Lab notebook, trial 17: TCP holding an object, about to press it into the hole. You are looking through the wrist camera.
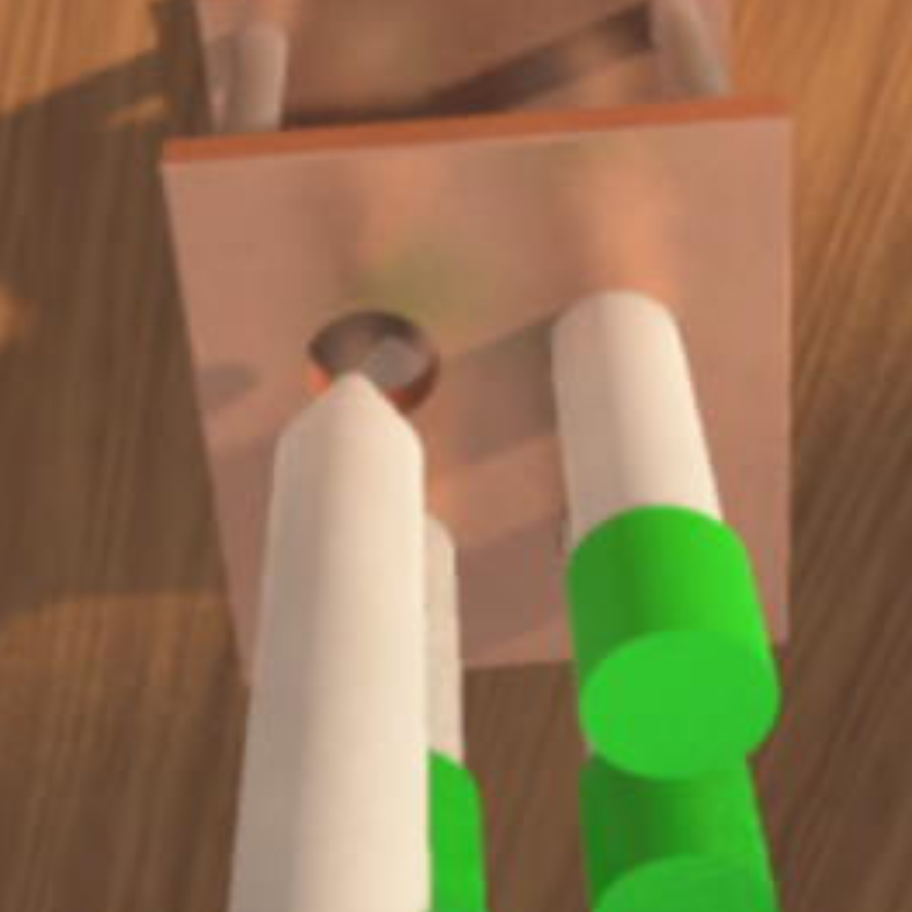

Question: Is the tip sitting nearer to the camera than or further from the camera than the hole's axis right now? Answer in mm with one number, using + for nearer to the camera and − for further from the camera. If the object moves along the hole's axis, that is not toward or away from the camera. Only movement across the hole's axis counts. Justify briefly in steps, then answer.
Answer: Tip at (352, 387), hole at (372, 367)
Gap along the axis ≈ 7.8 mm
Pushed straight in, it lands at (354, 331)
Its miss has a component of 35.6 px nearer to the camera
Scale that way ≈ 9.86 px/mm
Offset = 35.6 / 9.86 = 3.6 mm
Final answer: 3.6
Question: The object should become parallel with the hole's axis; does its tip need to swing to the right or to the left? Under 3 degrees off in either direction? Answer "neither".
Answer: neither
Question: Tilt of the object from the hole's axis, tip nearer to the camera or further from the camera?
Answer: Further
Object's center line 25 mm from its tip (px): (343, 593)
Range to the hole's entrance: 16.4 cm
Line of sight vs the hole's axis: 36 degrees
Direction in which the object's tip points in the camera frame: [-0.03, -0.39, 0.92]
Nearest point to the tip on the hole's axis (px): (371, 424)
